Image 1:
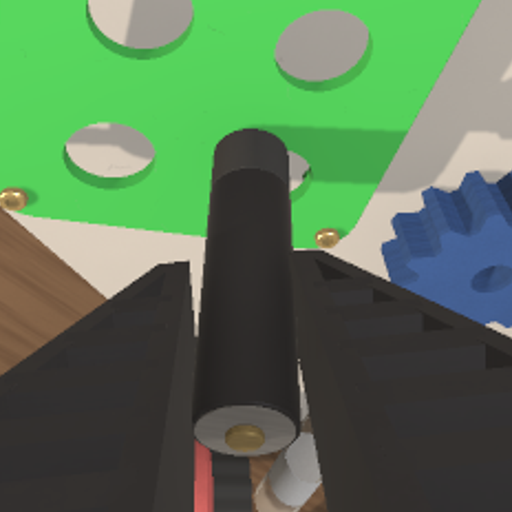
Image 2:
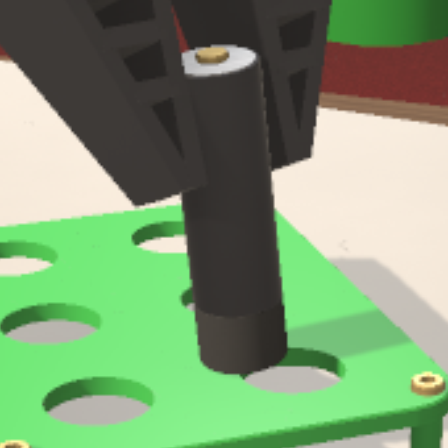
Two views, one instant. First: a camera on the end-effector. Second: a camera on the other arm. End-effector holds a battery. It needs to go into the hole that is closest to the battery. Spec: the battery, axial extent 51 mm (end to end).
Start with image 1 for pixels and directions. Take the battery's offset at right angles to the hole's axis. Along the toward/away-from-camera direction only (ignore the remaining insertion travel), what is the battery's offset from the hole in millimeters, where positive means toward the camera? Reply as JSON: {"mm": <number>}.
{"mm": 8.3}

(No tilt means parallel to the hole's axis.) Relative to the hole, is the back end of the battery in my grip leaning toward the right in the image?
No
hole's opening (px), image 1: (269, 180)
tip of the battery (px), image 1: (251, 155)
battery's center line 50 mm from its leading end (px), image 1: (245, 432)
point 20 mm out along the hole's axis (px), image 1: (282, 264)
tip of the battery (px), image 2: (244, 354)
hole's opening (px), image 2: (292, 370)
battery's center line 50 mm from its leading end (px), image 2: (212, 60)
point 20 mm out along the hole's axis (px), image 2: (292, 253)
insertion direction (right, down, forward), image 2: [0.00, 0.93, 0.37]
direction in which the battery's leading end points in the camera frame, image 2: [0.08, 0.90, 0.42]
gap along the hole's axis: 0.0008 m
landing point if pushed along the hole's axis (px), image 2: (244, 359)
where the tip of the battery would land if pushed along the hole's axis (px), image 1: (250, 152)

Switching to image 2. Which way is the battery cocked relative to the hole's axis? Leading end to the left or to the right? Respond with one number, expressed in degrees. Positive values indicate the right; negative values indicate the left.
+5

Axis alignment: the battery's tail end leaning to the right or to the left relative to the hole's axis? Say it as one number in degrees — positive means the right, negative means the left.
-5

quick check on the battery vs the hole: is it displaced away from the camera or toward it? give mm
away from the camera, 4.2 mm

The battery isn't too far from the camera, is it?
Yes, it is.

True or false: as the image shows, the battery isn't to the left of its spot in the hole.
False

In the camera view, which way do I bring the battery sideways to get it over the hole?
To the right
